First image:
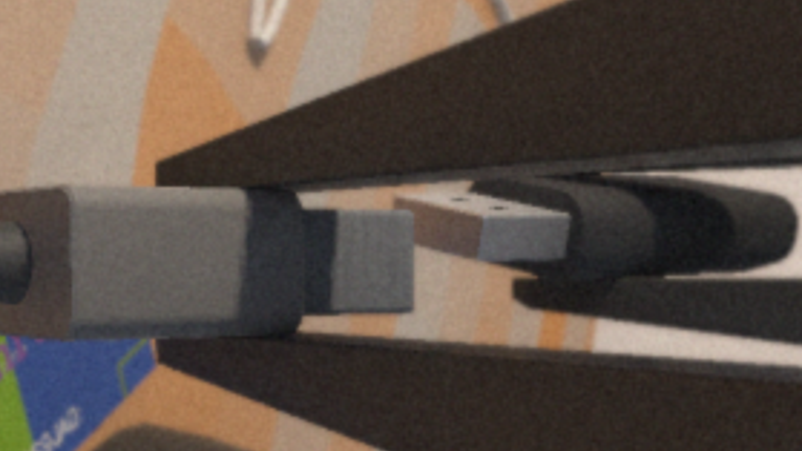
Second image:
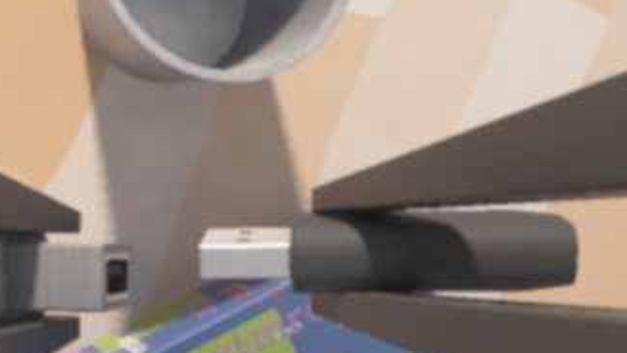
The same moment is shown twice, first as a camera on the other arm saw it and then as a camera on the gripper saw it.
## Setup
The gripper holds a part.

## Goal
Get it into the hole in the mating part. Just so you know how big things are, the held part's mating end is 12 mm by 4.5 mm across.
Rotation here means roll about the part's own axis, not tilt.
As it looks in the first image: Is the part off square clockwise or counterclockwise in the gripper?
clockwise
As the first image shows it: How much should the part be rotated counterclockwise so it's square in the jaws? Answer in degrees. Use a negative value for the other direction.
12
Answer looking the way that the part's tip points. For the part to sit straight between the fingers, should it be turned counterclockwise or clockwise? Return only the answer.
clockwise
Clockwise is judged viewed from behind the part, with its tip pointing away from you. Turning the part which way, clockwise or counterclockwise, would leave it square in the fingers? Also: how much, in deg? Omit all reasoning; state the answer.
clockwise, 12°
